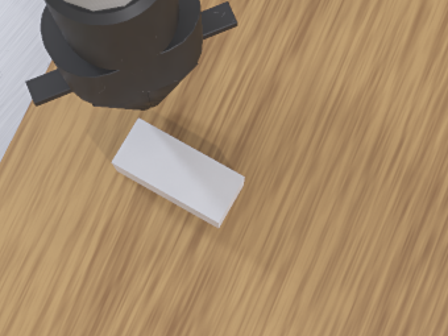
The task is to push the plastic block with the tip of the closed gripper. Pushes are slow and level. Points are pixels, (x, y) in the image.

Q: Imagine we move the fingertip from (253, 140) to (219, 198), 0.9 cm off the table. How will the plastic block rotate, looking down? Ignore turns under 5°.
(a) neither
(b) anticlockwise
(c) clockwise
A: c
